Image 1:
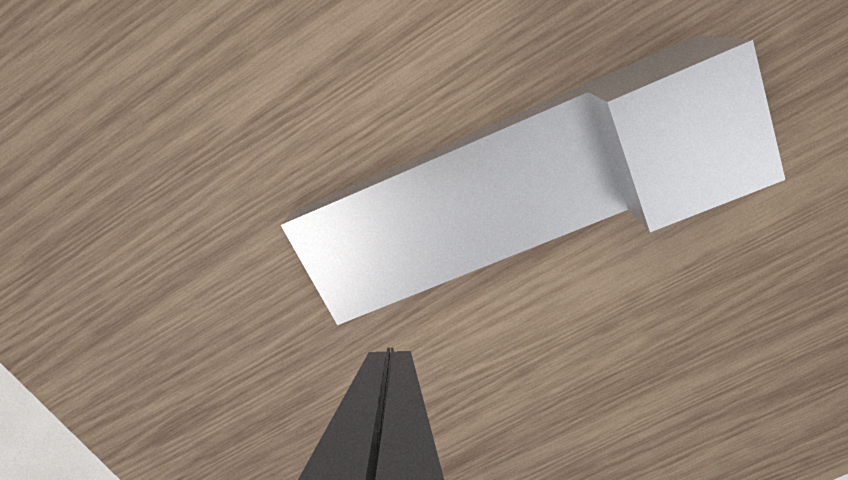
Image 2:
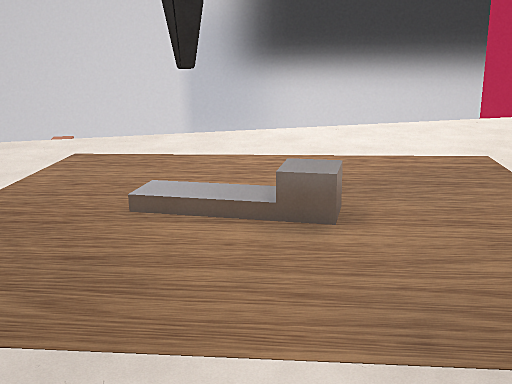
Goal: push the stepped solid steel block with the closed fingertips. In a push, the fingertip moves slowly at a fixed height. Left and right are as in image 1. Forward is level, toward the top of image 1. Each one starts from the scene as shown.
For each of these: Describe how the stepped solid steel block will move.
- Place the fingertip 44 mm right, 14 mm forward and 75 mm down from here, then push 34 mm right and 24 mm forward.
It slides along with almost no turn.
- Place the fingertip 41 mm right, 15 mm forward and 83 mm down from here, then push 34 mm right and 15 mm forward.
It slides along with almost no turn.
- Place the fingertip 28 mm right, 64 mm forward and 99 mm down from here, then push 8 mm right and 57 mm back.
It slides, and turns counterclockwise by about 25° (seen from above).
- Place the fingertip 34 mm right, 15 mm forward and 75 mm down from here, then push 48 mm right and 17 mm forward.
It slides along with almost no turn.
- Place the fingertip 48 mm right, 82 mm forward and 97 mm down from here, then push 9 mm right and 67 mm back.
It slides, and turns clockwise by about 20° (seen from above).
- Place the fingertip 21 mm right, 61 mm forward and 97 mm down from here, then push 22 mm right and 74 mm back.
It slides, and turns counterclockwise by about 40° (seen from above).
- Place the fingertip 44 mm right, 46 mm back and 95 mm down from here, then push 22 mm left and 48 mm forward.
It slides, and turns clockwise by about 20° (seen from above).
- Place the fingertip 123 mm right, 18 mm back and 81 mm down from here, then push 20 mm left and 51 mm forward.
It slides, and turns counterclockwise by about 15° (seen from above).
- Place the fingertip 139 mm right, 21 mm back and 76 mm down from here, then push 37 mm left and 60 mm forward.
It slides, and turns counterclockwise by about 15° (seen from above).
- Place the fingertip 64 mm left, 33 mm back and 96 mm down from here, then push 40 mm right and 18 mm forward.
It slides along with almost no turn.
